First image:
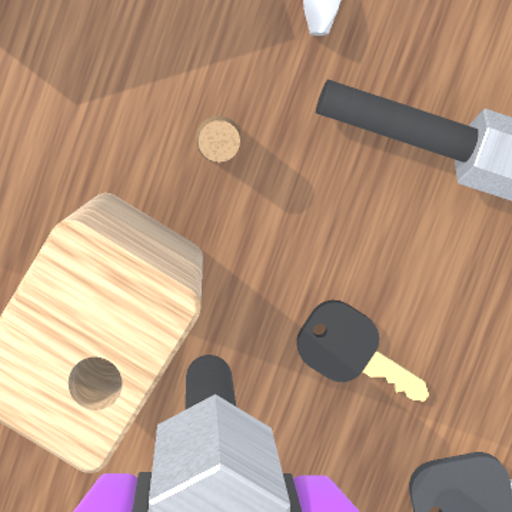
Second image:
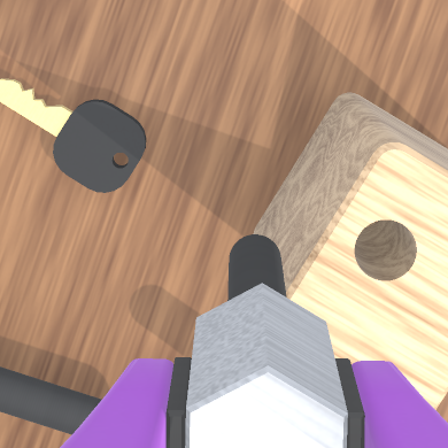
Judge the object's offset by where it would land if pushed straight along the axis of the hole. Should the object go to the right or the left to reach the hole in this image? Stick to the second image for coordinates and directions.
The right

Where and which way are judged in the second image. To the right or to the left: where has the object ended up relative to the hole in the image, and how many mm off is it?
To the left, 24 mm

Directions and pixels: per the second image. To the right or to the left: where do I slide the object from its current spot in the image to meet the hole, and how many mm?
To the right, 24 mm
